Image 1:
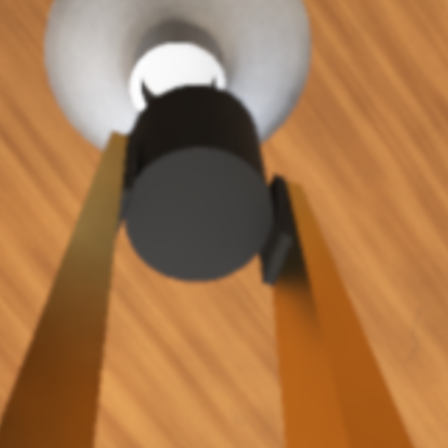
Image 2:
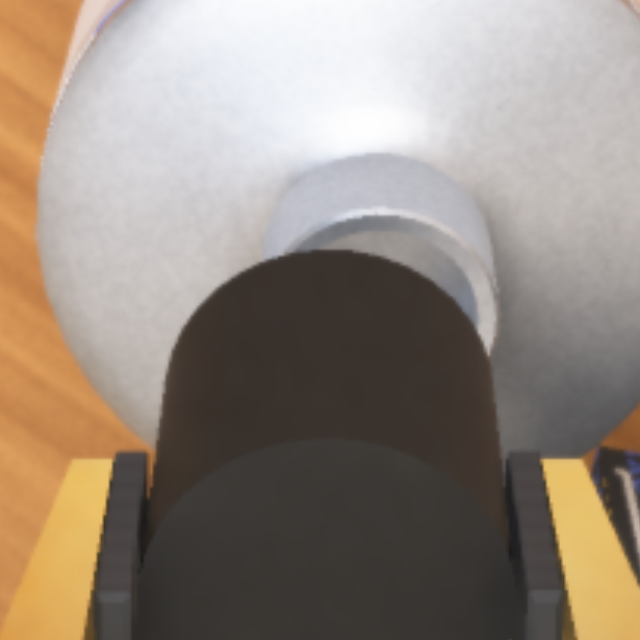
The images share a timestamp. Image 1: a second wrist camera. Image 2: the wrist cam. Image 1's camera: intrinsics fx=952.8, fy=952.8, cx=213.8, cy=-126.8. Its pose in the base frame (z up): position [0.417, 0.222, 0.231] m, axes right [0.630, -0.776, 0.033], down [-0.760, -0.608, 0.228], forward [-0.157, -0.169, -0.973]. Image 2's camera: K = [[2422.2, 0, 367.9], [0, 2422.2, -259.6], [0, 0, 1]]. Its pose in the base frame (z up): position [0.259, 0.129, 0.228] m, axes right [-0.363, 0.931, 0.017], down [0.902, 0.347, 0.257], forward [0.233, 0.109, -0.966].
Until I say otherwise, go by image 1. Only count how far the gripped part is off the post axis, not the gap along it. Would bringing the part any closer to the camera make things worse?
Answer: No

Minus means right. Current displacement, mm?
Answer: -3.1 mm

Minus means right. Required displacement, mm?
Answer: 3.1 mm

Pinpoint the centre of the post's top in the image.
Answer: x=178, y=86

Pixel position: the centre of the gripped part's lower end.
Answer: x=194, y=142

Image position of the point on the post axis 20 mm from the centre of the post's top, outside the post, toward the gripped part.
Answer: x=177, y=134

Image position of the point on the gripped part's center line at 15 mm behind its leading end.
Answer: x=196, y=183

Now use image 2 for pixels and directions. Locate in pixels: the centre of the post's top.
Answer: x=379, y=321

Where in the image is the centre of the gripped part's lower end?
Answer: x=329, y=395

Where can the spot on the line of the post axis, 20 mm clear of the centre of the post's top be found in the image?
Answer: x=385, y=454

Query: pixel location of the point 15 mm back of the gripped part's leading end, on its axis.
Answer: x=328, y=513

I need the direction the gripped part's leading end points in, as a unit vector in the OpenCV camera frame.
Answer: [-0.01, -0.28, 0.96]

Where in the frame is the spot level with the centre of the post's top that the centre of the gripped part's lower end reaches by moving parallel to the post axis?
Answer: x=329, y=292

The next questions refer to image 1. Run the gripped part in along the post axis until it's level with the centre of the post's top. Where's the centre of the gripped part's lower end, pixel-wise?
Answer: x=193, y=103

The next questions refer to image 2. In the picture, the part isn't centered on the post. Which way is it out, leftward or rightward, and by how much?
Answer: Leftward, 4.0 mm

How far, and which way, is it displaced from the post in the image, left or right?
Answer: 4.0 mm left
